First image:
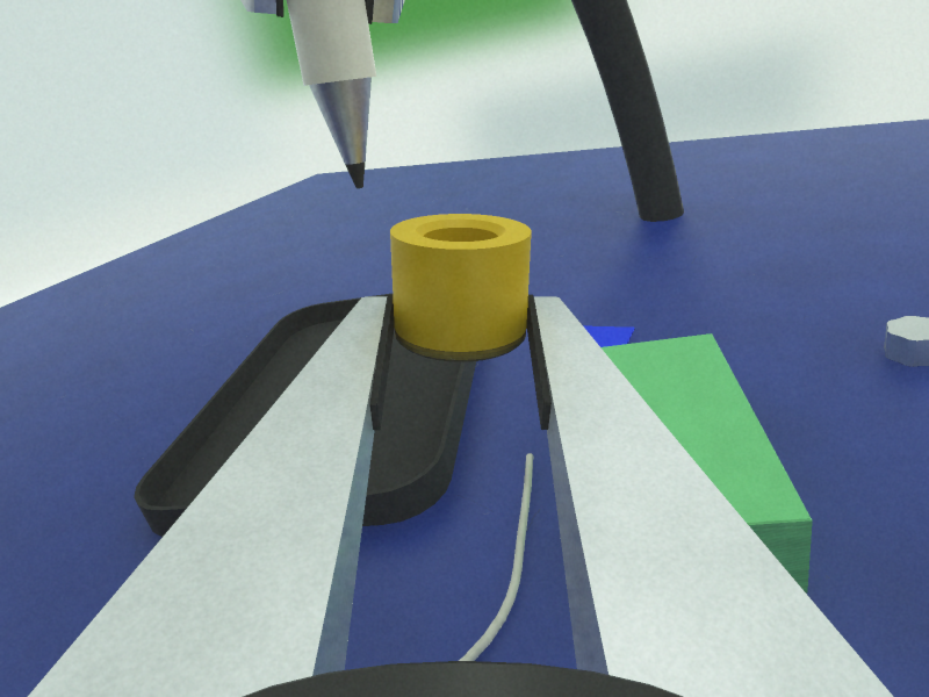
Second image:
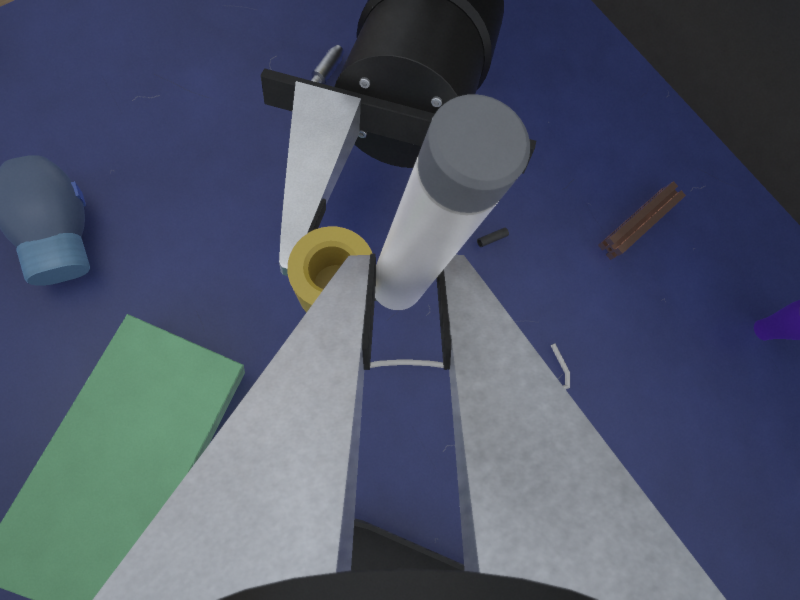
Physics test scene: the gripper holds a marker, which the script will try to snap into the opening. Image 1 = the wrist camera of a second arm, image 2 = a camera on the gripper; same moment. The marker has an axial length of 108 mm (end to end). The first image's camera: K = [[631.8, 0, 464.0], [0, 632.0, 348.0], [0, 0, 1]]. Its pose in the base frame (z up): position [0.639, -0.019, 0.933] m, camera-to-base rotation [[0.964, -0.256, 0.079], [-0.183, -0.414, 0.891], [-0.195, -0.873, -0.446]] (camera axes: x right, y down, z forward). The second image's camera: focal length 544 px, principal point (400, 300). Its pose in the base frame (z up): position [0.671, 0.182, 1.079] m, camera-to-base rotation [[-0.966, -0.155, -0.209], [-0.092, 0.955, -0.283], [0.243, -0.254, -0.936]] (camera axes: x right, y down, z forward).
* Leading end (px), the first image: (359, 187)
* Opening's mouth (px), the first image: (460, 229)
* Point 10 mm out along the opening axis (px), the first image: (460, 184)
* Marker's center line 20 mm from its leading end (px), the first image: (342, 94)
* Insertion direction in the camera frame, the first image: [-0.01, 0.91, 0.42]
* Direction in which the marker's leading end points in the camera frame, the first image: [0.12, 0.91, 0.40]
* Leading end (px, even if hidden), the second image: (387, 301)
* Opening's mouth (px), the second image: (331, 266)
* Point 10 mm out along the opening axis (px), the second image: (328, 256)
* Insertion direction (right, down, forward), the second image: [-0.04, 0.28, 0.96]
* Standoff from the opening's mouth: 7.4 mm
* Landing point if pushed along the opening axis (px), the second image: (386, 307)
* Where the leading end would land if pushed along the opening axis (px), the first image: (361, 219)
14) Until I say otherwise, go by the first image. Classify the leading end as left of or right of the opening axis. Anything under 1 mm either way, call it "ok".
Left
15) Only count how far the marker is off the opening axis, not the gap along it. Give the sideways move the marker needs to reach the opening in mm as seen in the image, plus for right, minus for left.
+22.5 mm
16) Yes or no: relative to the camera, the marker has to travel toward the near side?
Yes
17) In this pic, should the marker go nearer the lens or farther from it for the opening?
Nearer
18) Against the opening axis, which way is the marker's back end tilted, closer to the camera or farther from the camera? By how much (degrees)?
2° farther
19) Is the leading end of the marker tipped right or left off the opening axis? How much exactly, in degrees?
7° right
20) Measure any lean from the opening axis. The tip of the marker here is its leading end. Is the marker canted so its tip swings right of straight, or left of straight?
Right
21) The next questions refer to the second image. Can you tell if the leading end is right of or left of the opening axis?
Right
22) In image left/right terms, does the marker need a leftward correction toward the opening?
Yes
